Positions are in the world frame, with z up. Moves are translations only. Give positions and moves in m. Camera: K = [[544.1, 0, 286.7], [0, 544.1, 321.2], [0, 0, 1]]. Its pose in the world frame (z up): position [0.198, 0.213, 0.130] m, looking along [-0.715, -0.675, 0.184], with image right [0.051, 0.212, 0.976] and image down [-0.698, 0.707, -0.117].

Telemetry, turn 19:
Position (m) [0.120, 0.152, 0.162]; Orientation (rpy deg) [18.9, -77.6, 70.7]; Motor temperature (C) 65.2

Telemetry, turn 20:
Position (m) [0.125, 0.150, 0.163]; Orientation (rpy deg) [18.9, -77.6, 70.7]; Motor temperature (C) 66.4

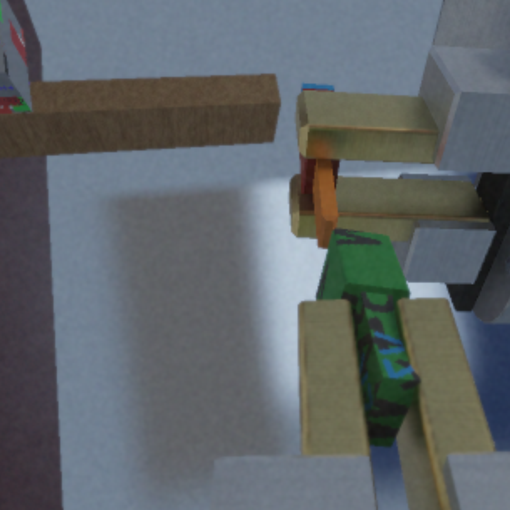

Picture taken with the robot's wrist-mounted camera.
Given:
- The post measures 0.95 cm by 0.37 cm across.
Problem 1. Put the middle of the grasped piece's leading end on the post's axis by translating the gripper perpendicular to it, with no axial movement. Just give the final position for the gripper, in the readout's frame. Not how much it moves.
[0.125, 0.149, 0.159]
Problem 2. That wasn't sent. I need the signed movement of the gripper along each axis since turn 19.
[0.005, -0.002, 0.001]
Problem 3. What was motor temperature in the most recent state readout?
66.4 C
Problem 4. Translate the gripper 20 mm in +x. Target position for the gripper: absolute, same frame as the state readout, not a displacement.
[0.145, 0.150, 0.163]
